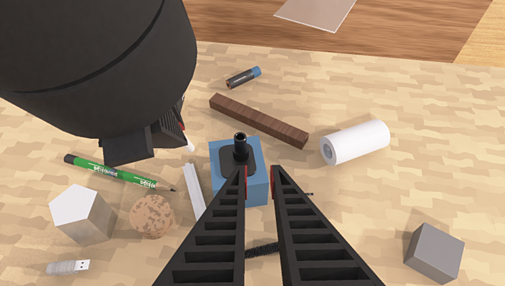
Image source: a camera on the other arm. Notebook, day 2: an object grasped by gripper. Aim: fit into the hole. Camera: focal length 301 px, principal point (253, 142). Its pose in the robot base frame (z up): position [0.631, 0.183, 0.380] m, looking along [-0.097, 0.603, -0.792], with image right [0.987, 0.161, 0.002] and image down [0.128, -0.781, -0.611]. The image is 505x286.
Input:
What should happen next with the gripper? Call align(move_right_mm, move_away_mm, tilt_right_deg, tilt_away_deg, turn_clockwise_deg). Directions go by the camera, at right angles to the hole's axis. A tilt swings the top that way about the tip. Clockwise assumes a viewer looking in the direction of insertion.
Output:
align(42.7, 5.3, 7, 18, 0)

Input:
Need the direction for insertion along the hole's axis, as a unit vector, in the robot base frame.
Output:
[0.00, 0.00, -1.00]

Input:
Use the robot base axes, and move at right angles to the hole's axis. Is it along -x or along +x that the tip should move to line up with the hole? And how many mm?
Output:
+x, 38 mm

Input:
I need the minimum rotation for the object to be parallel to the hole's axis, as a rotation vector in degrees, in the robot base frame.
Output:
[-19, 0, 0]
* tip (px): (190, 148)
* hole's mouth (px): (240, 136)
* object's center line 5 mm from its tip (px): (188, 146)
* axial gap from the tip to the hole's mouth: 1 mm
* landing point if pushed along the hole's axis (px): (190, 149)
